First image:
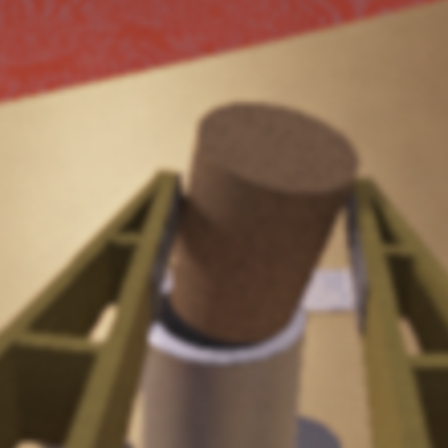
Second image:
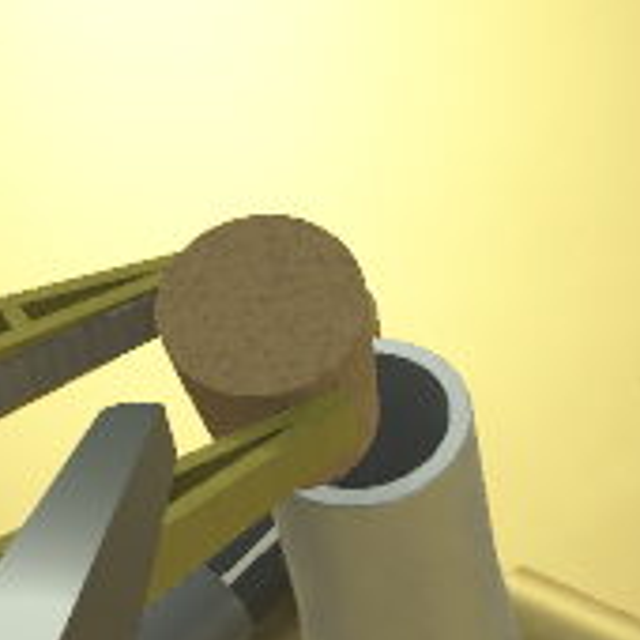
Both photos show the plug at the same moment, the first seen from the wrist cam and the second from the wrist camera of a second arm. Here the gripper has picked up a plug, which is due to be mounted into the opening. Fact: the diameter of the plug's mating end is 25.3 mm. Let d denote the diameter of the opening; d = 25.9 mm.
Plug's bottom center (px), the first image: (232, 298)
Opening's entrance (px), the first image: (222, 311)
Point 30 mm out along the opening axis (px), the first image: (226, 175)
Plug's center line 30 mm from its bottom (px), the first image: (274, 160)
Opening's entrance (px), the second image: (362, 419)
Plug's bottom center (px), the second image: (295, 417)
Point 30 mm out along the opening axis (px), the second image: (332, 283)
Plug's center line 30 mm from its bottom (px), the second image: (265, 315)
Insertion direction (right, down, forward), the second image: [-0.01, 0.64, 0.77]
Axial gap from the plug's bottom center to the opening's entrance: 10.6 mm
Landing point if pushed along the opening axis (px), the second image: (307, 462)
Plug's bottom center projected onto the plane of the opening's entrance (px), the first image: (230, 344)

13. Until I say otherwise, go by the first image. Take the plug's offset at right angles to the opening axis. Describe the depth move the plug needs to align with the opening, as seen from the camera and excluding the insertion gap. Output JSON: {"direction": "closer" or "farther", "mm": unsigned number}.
{"direction": "farther", "mm": 10.6}

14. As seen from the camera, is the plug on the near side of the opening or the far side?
near

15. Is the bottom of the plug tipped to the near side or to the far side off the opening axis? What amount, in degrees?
Far side, 5.5 degrees

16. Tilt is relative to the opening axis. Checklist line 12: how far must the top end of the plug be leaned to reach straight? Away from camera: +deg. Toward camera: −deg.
5.5°

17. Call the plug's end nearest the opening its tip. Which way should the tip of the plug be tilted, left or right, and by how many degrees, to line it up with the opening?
Right, 11.3 degrees

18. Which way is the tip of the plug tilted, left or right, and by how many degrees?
Left, 11.3 degrees
